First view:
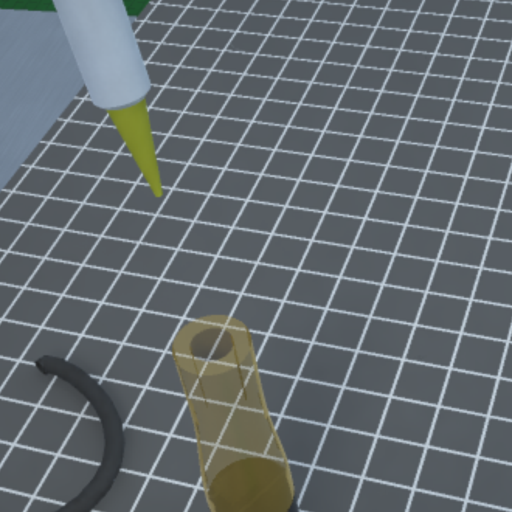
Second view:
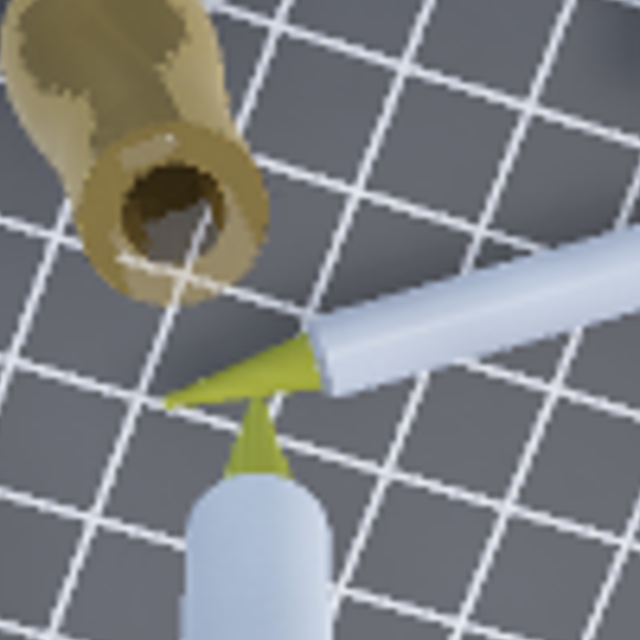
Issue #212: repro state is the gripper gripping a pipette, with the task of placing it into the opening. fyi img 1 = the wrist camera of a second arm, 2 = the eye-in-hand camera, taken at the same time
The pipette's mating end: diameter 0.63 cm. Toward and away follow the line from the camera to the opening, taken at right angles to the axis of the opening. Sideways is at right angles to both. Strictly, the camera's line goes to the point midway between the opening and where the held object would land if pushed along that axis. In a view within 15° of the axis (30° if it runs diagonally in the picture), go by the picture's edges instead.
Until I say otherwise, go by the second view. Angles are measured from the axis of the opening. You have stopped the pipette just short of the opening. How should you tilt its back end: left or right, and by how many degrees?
Right, 10°

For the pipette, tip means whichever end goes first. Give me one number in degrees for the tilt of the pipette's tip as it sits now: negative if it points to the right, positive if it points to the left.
-10°

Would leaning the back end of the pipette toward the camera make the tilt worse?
No

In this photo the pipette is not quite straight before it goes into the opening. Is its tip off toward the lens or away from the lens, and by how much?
Toward the lens, 3°

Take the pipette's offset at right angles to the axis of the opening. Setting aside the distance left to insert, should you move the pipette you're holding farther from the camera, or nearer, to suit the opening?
Nearer

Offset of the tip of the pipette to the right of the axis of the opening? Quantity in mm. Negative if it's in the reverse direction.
0.4

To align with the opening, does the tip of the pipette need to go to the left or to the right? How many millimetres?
left, 0.4 mm
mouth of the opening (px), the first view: (211, 344)
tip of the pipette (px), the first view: (159, 194)
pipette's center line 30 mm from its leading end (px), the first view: (93, 15)
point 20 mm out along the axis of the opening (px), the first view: (192, 270)
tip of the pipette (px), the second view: (257, 405)
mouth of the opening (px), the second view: (173, 214)
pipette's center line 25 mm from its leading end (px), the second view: (257, 590)
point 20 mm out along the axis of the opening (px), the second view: (206, 295)
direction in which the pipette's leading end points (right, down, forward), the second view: [0.00, -0.36, 0.93]
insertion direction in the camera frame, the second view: [-0.15, -0.26, 0.96]
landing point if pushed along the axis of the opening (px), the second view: (187, 236)
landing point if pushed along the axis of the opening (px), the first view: (201, 349)
